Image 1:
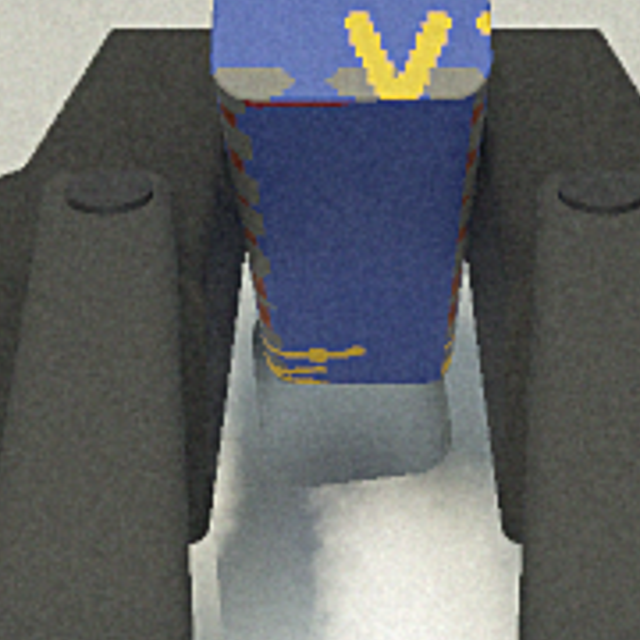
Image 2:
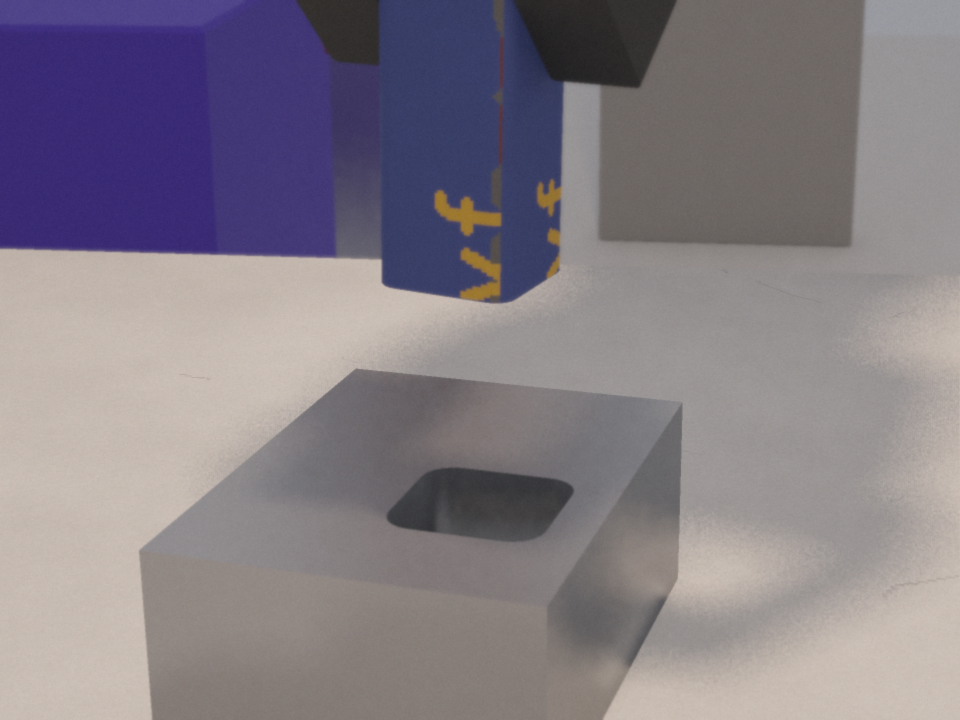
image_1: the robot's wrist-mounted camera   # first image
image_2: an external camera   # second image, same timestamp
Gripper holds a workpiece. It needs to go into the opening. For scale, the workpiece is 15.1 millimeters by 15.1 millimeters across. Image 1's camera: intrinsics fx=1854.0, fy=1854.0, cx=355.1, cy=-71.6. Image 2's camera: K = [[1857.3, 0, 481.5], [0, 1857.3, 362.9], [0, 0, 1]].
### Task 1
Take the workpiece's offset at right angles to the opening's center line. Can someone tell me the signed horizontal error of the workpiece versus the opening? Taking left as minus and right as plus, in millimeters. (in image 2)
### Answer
-1 mm
